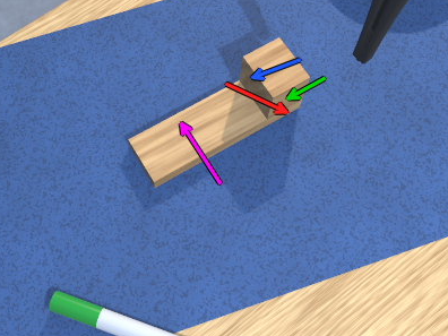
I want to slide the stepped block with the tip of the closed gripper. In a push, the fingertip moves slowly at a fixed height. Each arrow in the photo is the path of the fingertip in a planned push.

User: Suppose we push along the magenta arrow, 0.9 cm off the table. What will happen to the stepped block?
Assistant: It slides, and turns clockwise by about 30° (seen from above).
